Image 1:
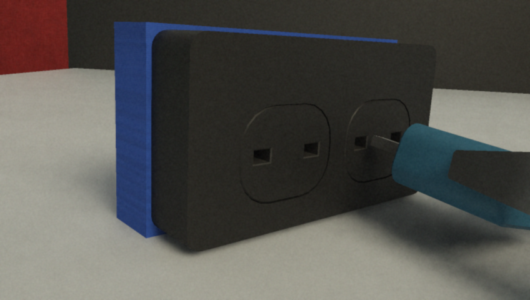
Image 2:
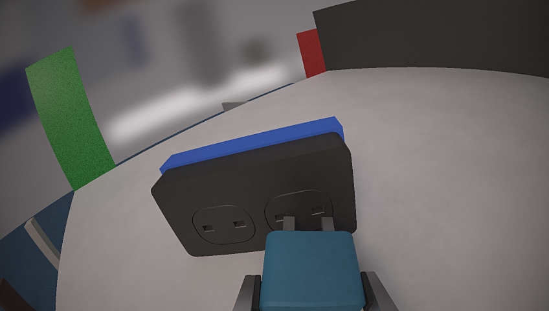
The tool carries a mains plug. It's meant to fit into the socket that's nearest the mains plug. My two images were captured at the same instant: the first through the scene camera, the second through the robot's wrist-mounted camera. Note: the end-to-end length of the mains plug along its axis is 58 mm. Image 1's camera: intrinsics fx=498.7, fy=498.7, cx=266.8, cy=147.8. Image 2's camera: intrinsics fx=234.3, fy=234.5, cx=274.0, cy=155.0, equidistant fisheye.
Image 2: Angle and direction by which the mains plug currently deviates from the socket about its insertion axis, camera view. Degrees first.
14.1° clockwise
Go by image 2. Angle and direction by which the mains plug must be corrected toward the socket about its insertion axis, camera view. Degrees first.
14.1° counterclockwise
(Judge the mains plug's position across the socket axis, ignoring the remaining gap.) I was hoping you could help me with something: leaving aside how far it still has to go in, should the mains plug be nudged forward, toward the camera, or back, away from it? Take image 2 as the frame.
forward
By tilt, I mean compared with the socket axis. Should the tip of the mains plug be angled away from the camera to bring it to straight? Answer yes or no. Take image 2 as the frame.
yes
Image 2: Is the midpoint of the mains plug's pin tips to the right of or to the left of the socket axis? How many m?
0.0047 m right
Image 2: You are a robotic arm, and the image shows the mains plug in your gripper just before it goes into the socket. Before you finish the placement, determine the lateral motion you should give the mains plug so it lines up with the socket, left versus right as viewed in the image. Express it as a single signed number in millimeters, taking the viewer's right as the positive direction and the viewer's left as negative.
-4.7 mm
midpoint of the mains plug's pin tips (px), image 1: [392, 145]
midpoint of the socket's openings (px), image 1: [379, 140]
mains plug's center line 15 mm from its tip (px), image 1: [424, 156]
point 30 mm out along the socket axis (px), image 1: [449, 155]
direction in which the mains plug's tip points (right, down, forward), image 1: [-0.59, -0.28, 0.75]
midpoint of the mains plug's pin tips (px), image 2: [307, 218]
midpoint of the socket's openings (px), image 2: [299, 214]
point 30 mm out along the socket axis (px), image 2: [302, 252]
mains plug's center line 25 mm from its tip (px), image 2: [309, 253]
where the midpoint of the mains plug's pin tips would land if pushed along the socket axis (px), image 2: [307, 214]
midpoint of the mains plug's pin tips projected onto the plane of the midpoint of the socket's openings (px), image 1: [385, 143]
